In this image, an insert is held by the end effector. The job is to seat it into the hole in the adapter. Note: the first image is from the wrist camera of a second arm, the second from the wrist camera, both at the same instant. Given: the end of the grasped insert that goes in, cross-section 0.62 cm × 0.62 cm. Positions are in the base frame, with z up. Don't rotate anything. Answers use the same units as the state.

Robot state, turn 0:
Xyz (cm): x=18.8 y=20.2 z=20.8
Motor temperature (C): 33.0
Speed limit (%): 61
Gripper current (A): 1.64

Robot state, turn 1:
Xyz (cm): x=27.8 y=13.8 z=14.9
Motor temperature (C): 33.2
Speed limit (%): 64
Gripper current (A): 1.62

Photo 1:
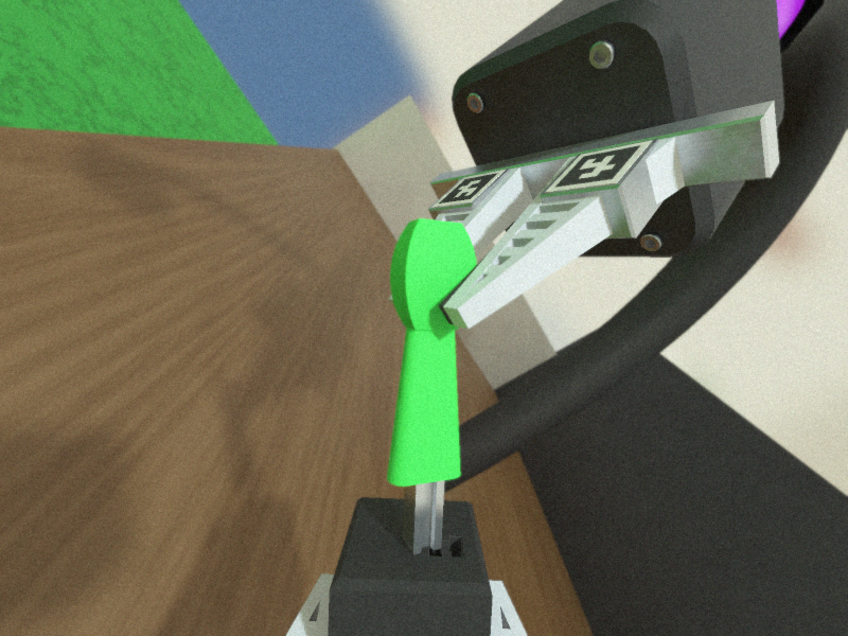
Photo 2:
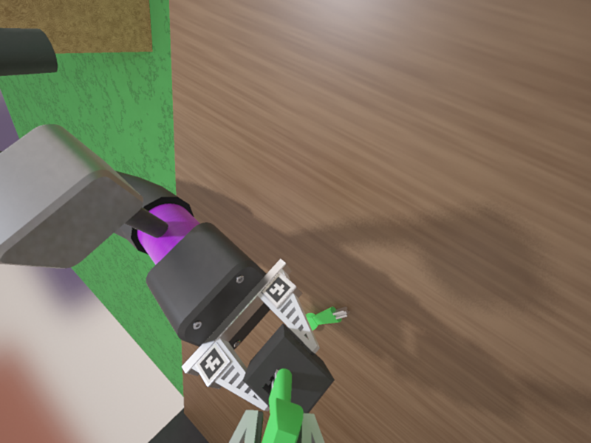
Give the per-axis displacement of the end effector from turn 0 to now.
x=9.0 y=-6.4 z=-5.9
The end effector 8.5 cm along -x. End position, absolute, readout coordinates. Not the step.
x=19.3 y=13.8 z=14.9
